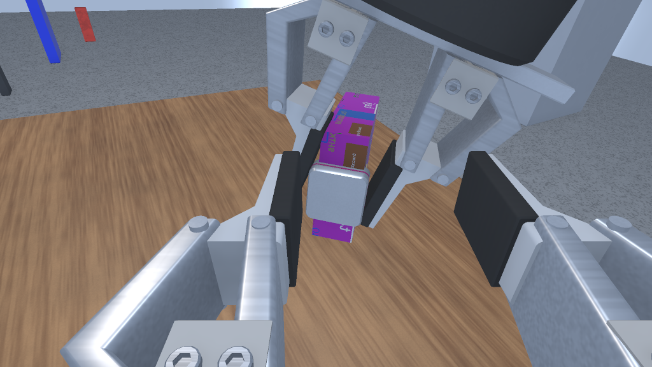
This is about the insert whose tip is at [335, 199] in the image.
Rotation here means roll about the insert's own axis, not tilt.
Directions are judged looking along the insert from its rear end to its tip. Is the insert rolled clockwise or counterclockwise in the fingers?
clockwise

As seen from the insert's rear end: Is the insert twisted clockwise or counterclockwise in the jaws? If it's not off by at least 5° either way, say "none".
clockwise

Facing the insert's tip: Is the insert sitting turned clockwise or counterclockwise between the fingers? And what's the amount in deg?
16° counterclockwise

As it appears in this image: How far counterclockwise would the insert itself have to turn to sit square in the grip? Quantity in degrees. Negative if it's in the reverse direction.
-16
